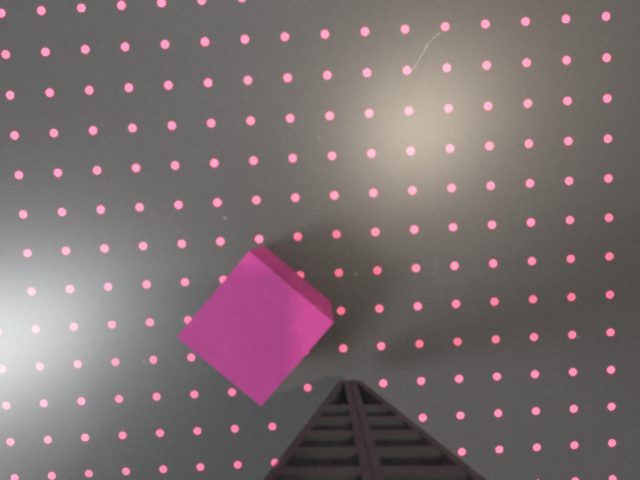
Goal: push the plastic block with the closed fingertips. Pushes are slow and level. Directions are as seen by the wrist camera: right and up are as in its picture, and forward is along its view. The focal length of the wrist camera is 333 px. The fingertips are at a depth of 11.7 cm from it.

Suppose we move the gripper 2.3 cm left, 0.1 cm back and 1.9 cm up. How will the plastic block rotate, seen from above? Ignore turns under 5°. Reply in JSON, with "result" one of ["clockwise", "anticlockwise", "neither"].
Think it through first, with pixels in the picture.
The push goes from (349, 390) to (284, 336).
In the picture, it goes mostly left.
The center of mass is at (262, 317).
The push's line passes through the center of mass.
Pushing left, through the center of mass, slides it with almost no turn.
Answer: {"result": "neither"}
